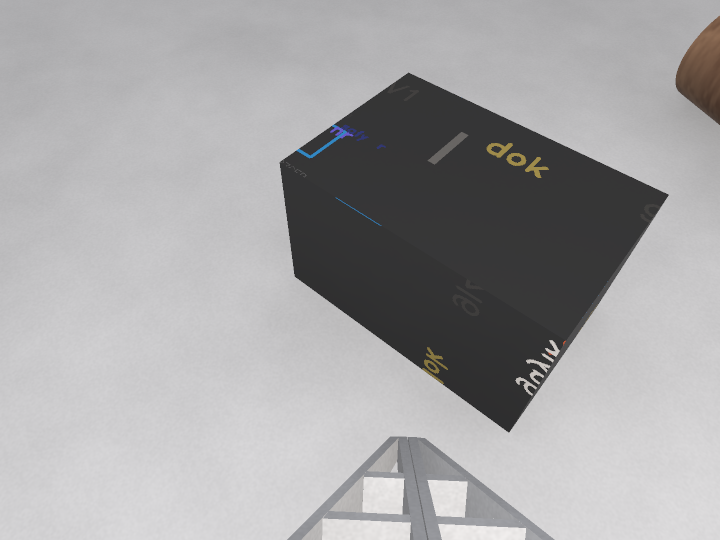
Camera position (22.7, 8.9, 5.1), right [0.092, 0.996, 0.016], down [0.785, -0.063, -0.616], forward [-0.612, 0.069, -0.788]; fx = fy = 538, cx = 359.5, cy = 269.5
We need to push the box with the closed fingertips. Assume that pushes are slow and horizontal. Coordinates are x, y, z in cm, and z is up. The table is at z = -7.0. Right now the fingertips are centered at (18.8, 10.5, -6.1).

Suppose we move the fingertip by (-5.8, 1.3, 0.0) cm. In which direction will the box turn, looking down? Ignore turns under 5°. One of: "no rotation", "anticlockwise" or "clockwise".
clockwise

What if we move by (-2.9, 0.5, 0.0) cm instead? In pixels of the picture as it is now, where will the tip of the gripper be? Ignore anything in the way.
(411, 328)
